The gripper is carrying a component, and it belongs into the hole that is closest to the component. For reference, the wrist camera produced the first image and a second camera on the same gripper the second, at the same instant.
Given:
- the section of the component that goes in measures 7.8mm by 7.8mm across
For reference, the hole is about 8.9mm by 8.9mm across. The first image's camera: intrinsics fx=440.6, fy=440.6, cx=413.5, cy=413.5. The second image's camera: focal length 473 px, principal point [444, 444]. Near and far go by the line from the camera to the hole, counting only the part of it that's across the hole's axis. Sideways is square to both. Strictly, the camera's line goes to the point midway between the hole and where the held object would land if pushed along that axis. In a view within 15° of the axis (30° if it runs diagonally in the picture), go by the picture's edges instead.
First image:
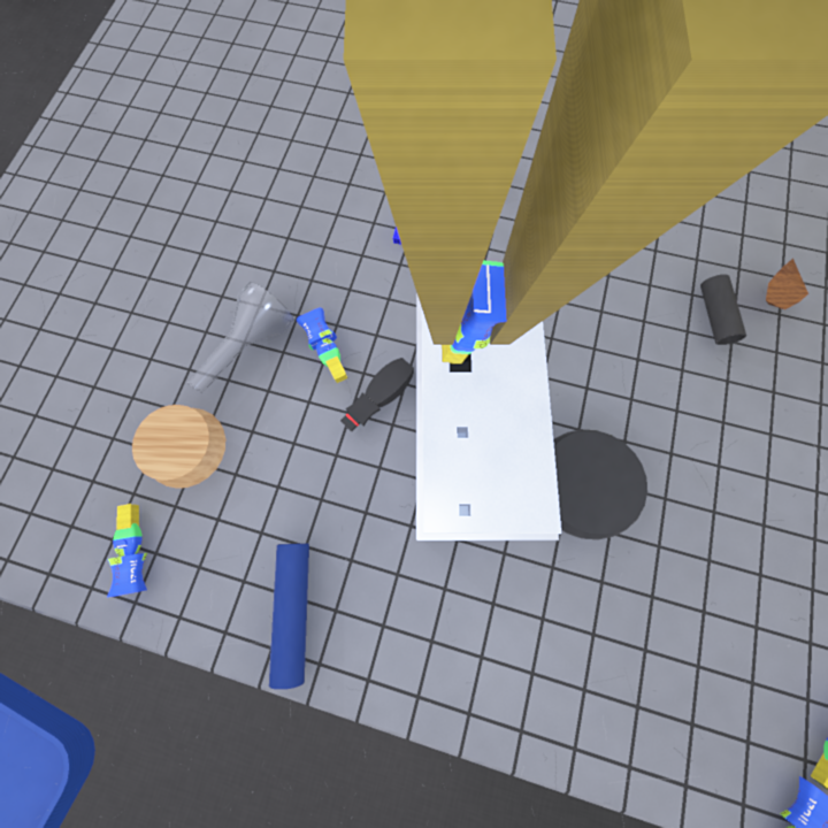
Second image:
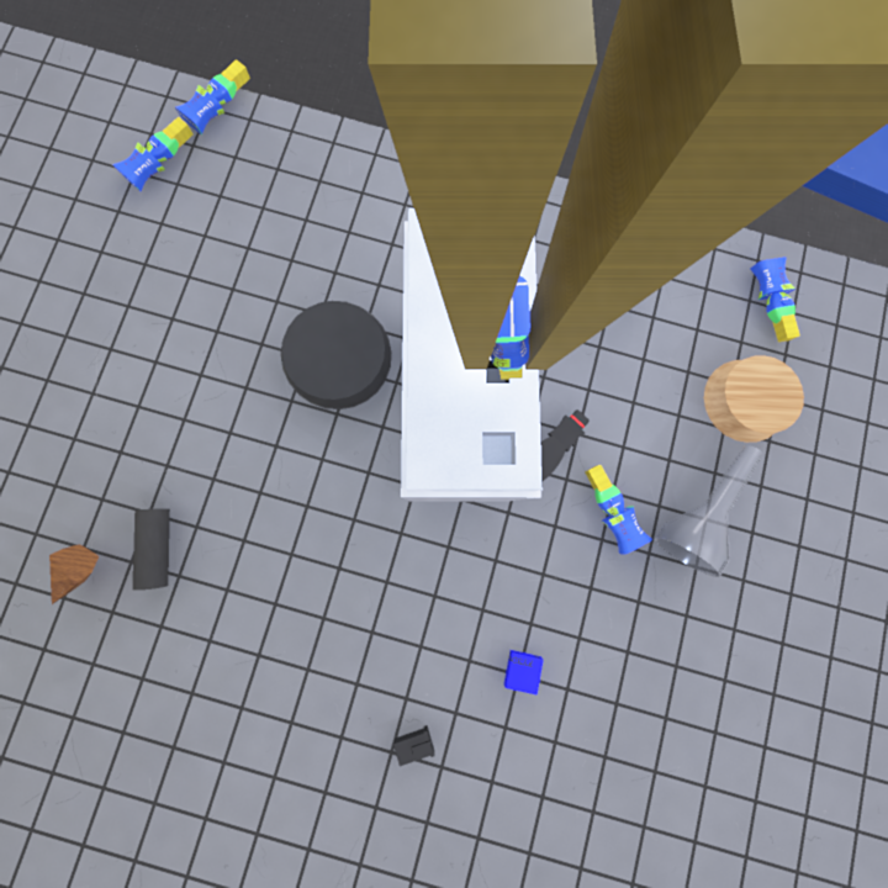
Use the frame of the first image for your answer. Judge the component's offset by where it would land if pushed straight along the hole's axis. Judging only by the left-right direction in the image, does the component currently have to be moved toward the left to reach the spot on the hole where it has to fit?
No
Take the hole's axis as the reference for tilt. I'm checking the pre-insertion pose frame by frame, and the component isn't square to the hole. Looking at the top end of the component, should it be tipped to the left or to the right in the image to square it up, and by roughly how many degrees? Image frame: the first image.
To the left, about 11°
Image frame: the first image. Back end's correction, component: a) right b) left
b
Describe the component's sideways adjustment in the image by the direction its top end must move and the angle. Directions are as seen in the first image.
Left, 11°
